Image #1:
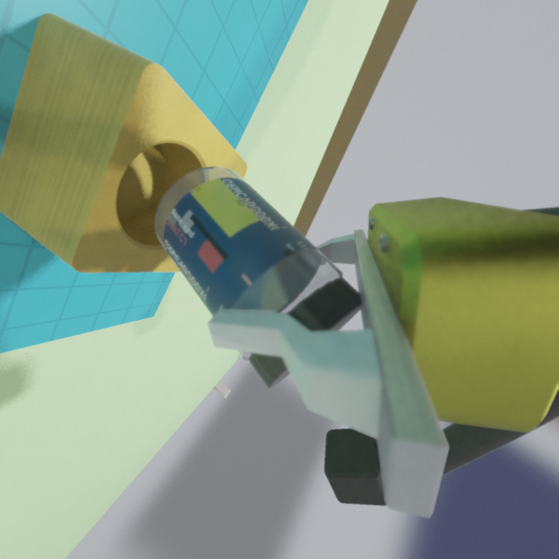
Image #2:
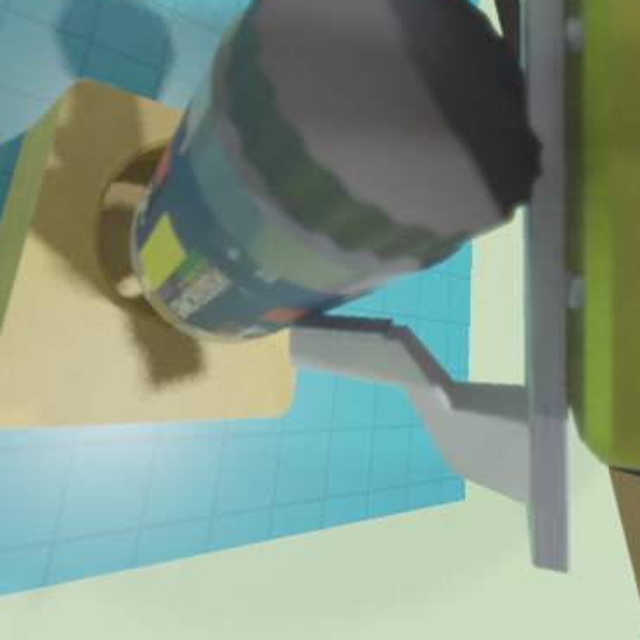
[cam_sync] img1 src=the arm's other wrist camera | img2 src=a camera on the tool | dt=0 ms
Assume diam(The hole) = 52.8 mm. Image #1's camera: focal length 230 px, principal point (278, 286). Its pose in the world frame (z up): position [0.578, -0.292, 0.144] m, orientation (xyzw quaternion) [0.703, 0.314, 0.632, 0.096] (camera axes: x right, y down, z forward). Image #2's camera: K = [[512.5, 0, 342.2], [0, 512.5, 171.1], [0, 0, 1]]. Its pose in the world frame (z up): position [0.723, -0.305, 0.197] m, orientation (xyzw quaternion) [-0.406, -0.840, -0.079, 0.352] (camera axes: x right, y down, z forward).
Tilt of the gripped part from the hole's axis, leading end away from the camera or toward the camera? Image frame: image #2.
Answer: Away

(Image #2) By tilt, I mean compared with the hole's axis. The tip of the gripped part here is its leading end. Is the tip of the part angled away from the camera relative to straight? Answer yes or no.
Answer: yes

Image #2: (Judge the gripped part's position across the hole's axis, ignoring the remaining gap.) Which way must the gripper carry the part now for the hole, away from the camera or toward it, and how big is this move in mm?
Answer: Toward the camera, 1.4 mm.

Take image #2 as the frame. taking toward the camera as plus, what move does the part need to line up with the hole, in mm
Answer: +1.4 mm
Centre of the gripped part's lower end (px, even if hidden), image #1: (205, 215)
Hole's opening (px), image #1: (170, 201)
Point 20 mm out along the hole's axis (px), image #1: (201, 220)
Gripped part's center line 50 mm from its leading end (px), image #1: (265, 283)
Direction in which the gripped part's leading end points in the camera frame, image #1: [-0.63, -0.70, 0.34]
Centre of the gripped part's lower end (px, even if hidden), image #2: (231, 245)
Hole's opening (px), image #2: (195, 229)
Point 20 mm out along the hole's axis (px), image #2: (228, 224)
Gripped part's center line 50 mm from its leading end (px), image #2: (312, 169)
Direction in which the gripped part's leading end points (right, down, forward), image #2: [-0.48, 0.41, 0.77]
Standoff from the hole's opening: 17.5 mm
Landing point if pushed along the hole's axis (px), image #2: (201, 248)
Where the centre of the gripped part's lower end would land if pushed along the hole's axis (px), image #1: (179, 199)
